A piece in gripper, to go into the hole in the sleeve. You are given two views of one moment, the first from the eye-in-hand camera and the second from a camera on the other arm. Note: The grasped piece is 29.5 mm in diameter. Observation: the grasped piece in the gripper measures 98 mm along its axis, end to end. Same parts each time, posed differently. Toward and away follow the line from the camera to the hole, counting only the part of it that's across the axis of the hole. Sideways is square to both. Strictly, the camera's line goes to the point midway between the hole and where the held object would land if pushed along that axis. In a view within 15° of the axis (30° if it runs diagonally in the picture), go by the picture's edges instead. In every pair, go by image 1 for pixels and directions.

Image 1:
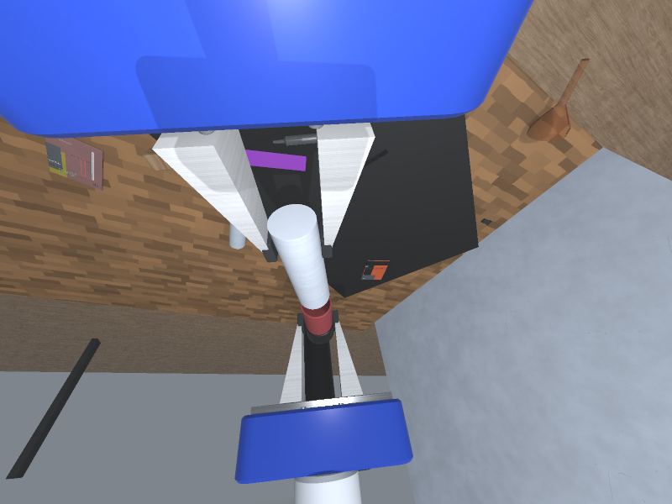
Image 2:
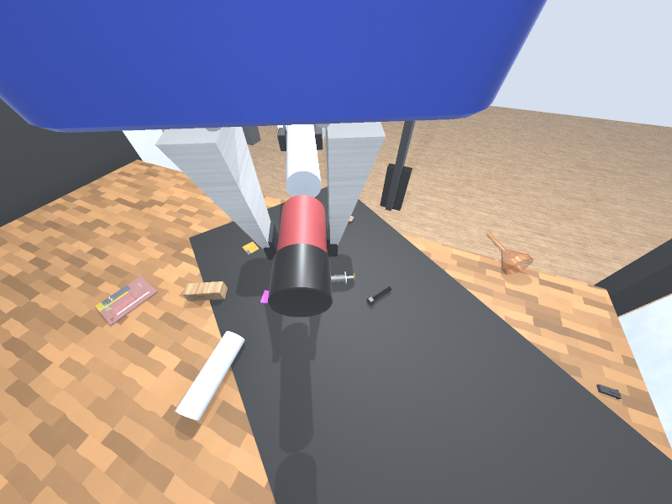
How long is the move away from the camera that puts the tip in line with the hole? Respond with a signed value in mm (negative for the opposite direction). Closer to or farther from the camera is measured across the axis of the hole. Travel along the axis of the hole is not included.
+5
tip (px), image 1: [314, 294]
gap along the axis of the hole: 27 mm

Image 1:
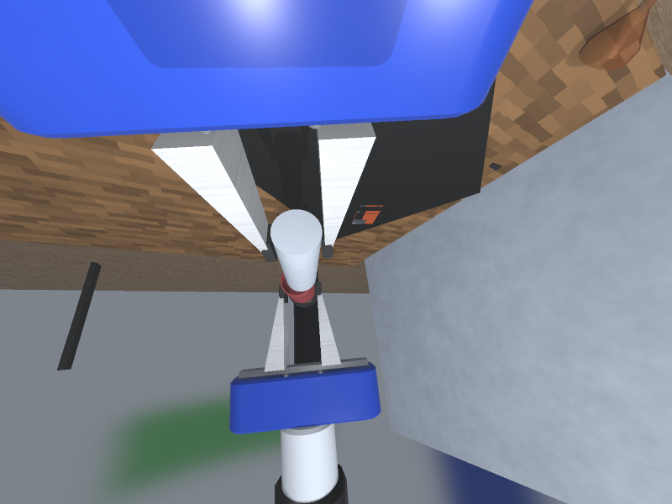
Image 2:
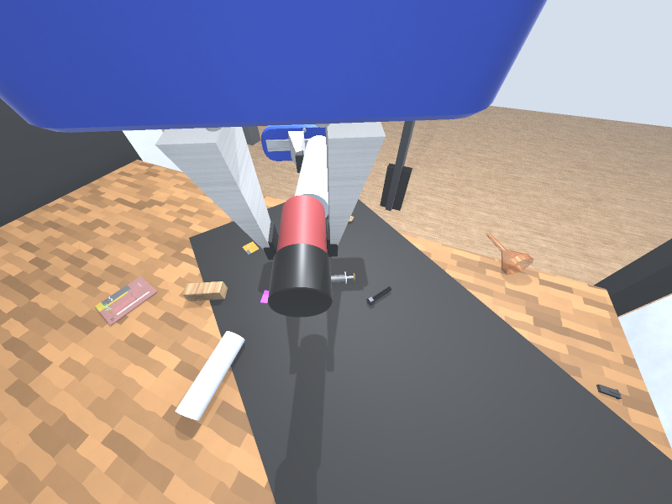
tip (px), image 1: [301, 276]
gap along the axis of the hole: 6 mm
